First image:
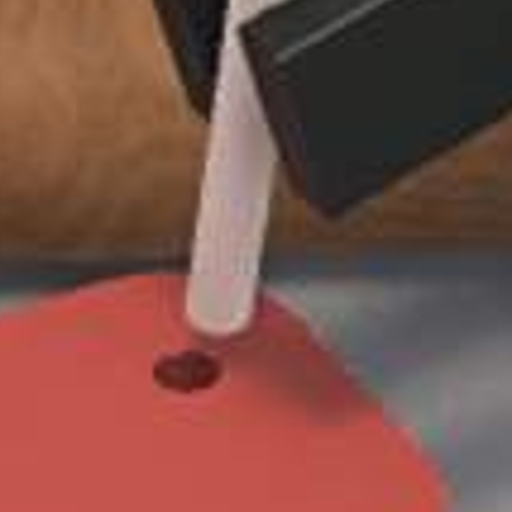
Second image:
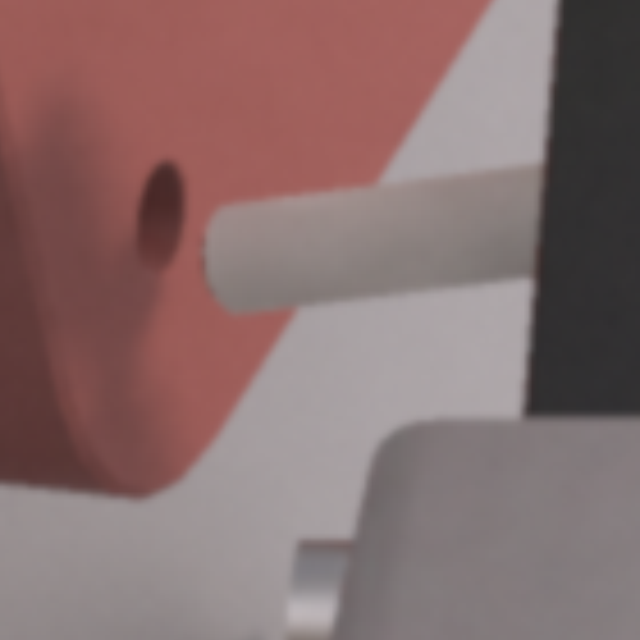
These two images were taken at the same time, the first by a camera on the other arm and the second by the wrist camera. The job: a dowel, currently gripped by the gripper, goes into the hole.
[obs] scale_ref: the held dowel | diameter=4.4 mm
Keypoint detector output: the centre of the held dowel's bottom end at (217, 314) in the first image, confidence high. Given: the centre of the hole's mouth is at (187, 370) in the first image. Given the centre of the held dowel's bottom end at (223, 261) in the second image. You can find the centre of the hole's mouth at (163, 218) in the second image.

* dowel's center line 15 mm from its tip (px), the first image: (241, 155)
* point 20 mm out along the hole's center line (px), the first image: (188, 117)
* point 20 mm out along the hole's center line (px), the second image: (618, 258)
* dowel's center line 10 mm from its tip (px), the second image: (439, 233)
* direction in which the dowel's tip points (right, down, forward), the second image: [-0.91, 0.16, 0.37]
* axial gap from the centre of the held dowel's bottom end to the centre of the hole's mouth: 3.7 mm
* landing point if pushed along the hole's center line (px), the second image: (140, 253)
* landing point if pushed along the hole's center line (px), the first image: (216, 359)

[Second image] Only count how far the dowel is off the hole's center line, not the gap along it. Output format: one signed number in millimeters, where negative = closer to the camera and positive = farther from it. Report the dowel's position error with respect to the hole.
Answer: -1.8

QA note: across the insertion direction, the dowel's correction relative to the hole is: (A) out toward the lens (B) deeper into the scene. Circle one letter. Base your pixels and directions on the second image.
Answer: B

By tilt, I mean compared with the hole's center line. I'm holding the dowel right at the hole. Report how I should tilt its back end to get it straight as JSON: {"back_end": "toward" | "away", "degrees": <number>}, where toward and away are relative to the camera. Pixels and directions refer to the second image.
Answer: {"back_end": "away", "degrees": 8}

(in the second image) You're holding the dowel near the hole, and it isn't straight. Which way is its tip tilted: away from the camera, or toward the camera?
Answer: away

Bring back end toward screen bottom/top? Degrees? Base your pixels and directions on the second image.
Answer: Toward screen bottom, 11°

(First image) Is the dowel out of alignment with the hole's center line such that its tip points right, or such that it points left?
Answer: left

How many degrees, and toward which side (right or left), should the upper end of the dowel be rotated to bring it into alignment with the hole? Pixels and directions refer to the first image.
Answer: 6° to the left
